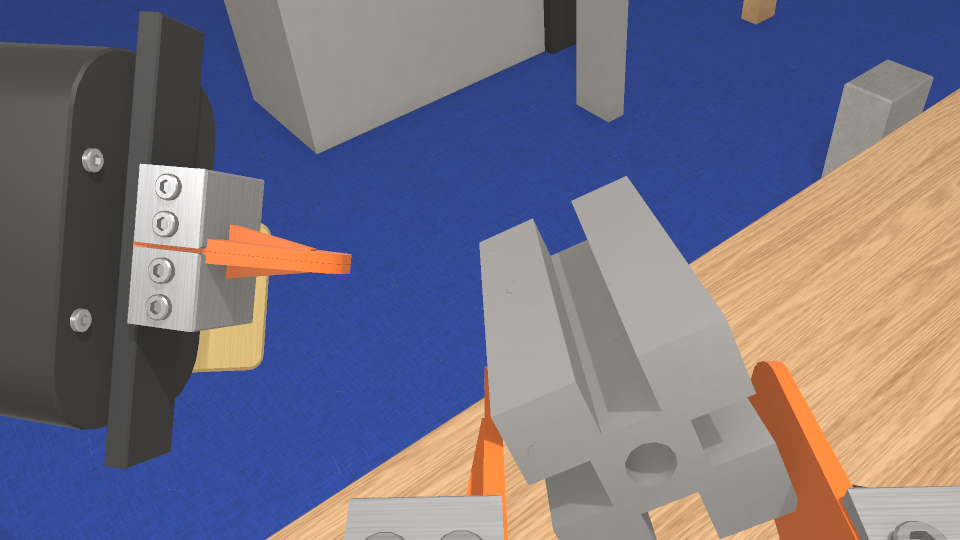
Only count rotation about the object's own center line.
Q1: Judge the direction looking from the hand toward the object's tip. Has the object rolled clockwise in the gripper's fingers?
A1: no

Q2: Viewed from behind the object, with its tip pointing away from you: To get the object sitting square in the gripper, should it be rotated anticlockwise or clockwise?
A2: clockwise

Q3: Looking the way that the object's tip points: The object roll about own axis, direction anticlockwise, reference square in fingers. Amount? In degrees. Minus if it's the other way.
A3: 24.3

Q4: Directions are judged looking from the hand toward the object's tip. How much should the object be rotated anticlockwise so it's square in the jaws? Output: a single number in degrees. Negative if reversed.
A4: -24.3
